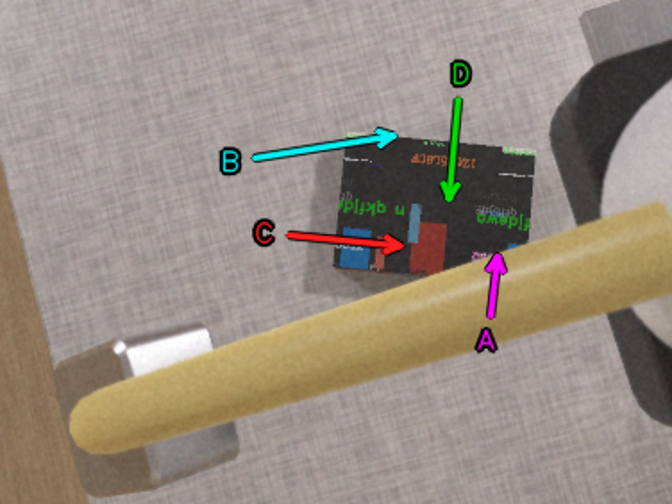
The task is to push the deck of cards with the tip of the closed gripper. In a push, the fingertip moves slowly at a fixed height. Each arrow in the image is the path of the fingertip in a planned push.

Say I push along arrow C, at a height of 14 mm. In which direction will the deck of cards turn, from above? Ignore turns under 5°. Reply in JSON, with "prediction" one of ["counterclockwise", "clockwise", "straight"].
{"prediction": "counterclockwise"}
